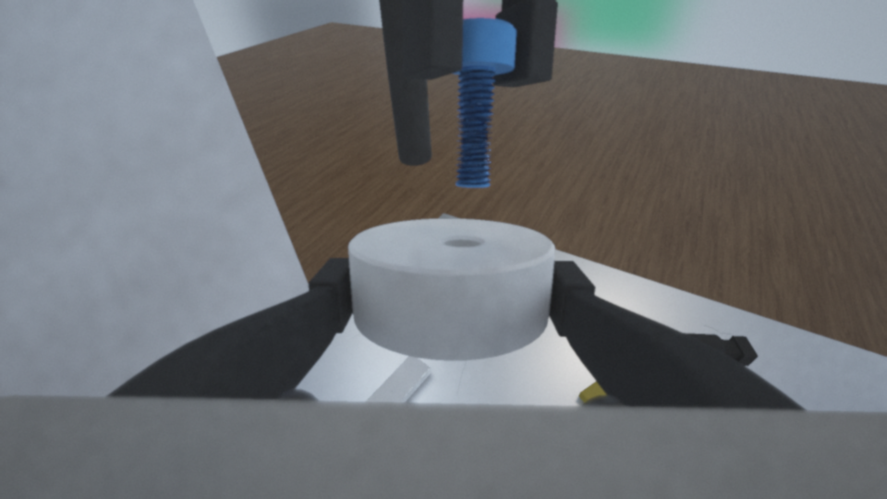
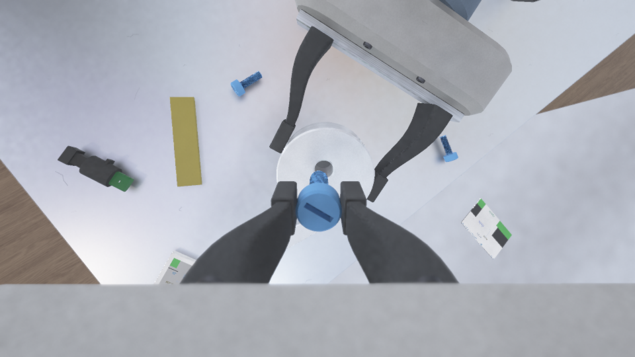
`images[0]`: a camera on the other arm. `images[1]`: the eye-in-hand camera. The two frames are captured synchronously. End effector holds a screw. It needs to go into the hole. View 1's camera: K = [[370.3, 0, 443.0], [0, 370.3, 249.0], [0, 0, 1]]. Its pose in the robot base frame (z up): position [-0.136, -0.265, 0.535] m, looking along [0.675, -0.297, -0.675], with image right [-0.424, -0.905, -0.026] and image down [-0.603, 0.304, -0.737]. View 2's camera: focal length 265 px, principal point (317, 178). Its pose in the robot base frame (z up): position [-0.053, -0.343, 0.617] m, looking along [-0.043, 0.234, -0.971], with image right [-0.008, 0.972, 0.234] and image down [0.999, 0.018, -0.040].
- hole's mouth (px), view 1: (462, 241)
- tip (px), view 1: (472, 185)
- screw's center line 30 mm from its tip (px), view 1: (476, 68)
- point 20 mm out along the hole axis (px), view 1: (463, 170)
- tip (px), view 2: (318, 179)
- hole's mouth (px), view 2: (323, 170)
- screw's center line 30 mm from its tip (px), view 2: (318, 202)
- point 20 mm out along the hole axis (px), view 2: (324, 182)
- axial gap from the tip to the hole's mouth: 15.8 mm
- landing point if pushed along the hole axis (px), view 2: (318, 169)
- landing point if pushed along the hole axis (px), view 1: (471, 240)

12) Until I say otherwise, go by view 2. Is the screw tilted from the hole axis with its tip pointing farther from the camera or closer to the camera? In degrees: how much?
farther, 0.3°

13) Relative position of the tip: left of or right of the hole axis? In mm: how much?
left, 3.0 mm

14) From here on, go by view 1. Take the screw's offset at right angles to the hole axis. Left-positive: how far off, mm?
-2.7 mm

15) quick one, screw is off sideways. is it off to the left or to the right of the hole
to the right
